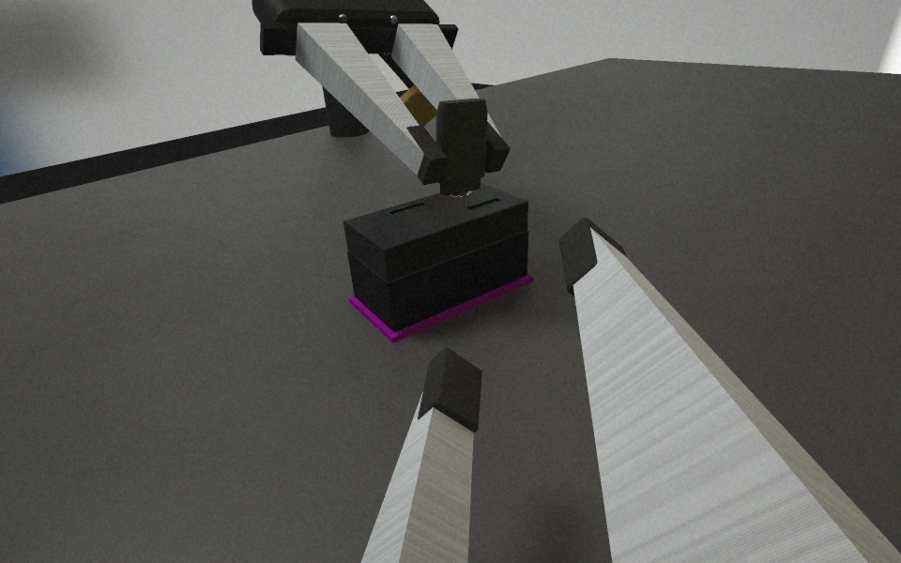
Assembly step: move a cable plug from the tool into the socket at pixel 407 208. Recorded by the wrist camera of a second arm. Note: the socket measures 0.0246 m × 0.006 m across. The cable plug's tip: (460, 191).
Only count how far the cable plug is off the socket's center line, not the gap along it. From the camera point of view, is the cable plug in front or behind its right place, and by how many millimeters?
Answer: In front, 29.5 mm
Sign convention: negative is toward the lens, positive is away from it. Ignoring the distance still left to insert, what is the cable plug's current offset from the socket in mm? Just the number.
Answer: -29.5
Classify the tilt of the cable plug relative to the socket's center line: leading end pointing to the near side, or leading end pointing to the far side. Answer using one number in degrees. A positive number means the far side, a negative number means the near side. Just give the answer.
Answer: -2.7
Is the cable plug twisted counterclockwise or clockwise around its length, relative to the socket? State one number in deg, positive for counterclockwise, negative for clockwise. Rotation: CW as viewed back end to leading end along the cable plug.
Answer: +0.1
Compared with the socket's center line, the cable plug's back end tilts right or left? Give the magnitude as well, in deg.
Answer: 3.8 deg right
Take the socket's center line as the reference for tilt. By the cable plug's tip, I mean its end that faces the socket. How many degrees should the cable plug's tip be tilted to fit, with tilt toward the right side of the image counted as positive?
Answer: 3.8°
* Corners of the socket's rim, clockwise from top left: (387, 212), (422, 202), (427, 204), (392, 215)
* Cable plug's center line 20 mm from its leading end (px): (461, 153)
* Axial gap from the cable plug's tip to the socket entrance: 19.7 mm
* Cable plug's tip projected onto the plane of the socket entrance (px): (461, 224)
